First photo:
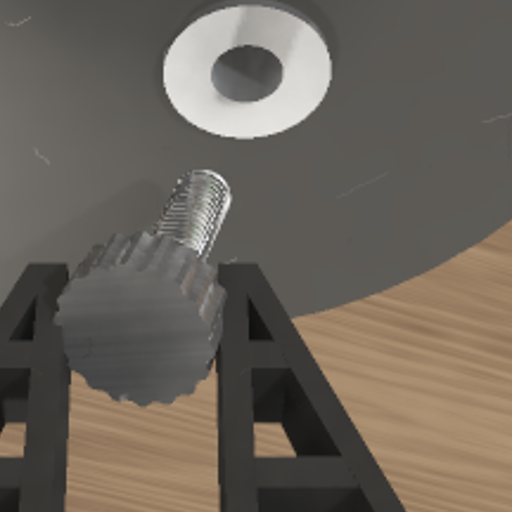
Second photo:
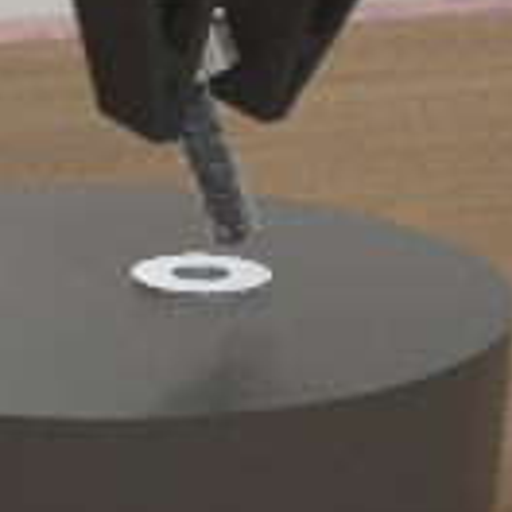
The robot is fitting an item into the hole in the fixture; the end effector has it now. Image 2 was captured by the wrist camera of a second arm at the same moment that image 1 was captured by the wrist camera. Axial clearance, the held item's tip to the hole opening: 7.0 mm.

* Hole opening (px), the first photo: (247, 74)
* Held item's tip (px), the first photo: (204, 193)
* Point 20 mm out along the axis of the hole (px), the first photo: (257, 208)
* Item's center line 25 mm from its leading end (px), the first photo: (137, 327)
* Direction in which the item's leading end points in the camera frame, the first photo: [0.26, -0.39, 0.89]
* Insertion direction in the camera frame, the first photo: [0.00, -0.62, 0.79]
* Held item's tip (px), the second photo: (237, 240)
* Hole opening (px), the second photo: (201, 272)
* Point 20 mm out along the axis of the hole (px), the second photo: (206, 115)
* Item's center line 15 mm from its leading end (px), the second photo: (197, 124)
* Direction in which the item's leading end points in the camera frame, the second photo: [0.37, 0.89, 0.28]
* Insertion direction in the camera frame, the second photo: [0.02, 0.94, 0.35]
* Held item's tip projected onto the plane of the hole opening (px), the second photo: (235, 296)
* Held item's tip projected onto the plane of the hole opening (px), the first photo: (202, 149)
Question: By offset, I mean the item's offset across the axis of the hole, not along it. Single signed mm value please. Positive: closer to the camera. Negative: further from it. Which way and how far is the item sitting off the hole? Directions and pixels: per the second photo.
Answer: 10.3
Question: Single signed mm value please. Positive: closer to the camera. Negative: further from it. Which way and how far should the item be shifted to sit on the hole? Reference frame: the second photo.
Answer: -10.3
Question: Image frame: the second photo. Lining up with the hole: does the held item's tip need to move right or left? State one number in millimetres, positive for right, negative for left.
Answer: -4.2
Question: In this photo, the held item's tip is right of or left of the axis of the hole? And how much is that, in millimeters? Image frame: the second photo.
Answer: Right, 4.2 mm
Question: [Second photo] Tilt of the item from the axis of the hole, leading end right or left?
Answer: Right
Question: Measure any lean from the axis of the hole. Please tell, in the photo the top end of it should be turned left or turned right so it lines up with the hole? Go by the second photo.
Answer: right
